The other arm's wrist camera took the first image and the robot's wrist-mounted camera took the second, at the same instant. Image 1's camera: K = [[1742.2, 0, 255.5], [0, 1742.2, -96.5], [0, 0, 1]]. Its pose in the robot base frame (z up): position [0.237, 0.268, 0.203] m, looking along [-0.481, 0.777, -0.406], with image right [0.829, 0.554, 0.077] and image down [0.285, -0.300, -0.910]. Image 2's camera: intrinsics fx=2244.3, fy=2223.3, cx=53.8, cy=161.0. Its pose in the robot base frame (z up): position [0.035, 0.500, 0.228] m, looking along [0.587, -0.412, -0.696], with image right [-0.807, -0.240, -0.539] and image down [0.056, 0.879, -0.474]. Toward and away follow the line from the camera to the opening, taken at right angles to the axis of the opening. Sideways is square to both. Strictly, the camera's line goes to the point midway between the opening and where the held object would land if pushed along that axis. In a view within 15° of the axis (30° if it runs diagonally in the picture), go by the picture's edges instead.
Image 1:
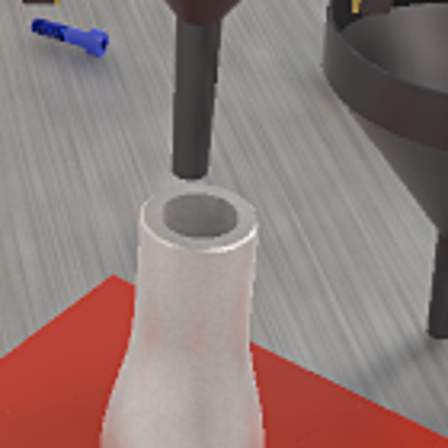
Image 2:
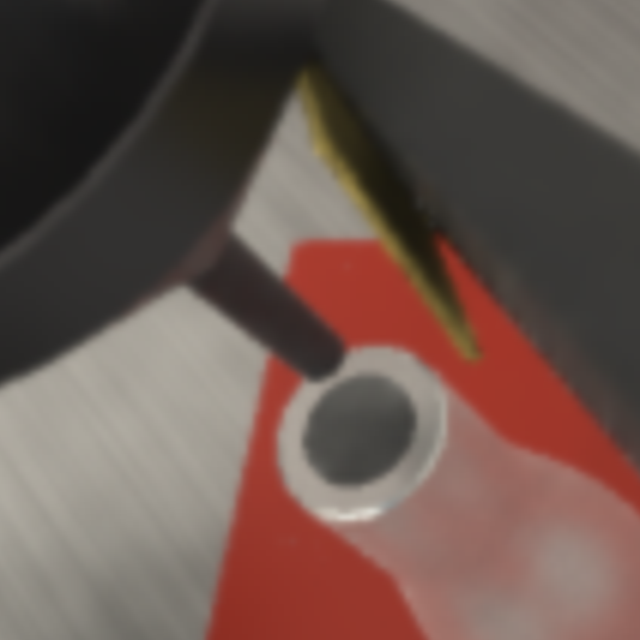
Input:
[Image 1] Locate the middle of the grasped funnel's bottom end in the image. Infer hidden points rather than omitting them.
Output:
(189, 170)
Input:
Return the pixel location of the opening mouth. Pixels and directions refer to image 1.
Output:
(199, 215)
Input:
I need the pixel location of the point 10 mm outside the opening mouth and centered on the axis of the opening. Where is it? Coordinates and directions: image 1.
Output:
(204, 152)
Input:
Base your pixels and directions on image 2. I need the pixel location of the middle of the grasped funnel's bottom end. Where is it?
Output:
(320, 355)
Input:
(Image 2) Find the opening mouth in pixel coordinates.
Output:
(358, 429)
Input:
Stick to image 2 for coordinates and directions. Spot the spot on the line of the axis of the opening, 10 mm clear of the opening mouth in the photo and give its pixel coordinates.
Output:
(305, 383)
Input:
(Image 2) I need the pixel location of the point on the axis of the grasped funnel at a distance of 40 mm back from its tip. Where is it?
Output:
(75, 141)
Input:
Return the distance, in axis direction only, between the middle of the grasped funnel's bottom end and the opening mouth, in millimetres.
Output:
8.7 mm
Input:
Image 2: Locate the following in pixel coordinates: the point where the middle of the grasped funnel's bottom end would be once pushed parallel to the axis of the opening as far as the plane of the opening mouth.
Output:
(365, 396)
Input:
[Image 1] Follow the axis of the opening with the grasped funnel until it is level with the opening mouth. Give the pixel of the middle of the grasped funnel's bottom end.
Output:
(185, 225)
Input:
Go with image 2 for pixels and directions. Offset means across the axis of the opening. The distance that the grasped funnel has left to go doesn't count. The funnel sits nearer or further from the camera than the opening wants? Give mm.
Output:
Further, 1.8 mm.
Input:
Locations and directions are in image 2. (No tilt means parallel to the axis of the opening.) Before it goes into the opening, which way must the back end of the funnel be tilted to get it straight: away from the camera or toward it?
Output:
The back end must be tilted 3° away from the camera.
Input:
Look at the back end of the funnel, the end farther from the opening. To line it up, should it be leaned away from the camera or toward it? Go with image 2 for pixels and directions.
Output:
Away
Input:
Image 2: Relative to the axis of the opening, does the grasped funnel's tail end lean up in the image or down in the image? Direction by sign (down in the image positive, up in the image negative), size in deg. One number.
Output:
0
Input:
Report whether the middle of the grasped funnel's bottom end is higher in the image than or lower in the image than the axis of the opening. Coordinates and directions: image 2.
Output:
Higher
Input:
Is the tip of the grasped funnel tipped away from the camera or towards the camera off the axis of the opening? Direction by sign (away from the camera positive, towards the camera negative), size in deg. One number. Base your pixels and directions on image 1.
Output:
-3
